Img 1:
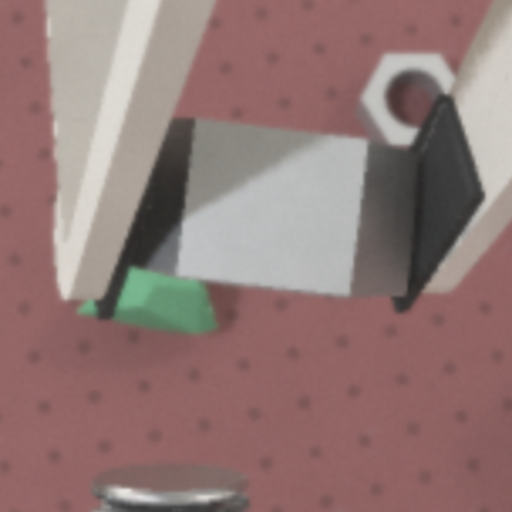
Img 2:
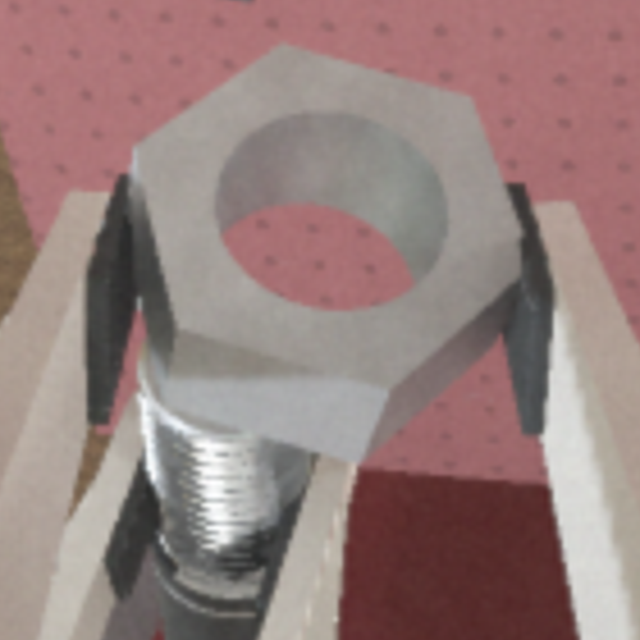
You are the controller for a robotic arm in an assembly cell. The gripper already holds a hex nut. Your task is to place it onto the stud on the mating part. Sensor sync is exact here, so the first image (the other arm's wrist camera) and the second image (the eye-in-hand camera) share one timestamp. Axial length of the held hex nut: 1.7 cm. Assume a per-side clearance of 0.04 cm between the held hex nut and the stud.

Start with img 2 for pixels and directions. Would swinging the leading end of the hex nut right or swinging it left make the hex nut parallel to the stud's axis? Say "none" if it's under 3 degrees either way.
Right
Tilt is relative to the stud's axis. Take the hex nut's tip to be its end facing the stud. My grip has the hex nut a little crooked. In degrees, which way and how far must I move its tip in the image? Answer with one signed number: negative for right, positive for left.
-6.3°
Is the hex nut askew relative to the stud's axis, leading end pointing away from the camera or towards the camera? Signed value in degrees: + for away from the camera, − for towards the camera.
3.6
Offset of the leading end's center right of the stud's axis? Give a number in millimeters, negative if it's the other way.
8.2
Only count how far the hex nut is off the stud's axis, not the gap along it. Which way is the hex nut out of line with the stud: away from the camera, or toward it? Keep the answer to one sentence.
It is out of line toward the camera.
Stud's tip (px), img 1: [170, 476]
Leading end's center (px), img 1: [252, 278]
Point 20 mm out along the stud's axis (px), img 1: [170, 313]
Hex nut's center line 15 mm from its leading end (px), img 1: [268, 151]
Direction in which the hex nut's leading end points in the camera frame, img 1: [-0.12, 0.99, -0.03]
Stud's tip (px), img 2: [226, 361]
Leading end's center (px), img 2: [308, 295]
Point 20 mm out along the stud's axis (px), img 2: [223, 266]
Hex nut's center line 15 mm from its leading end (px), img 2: [329, 218]
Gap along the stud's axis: 24.3 mm
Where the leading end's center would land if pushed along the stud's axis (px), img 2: [304, 409]
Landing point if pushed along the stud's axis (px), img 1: [251, 481]
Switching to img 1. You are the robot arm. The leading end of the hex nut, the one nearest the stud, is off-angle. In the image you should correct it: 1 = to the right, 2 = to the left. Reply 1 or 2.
1
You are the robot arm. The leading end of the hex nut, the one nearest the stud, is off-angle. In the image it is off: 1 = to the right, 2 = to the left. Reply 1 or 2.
2
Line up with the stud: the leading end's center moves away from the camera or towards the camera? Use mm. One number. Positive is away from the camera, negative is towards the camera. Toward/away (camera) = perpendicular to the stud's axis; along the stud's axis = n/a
3.2
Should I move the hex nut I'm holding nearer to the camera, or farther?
I should move it farther.
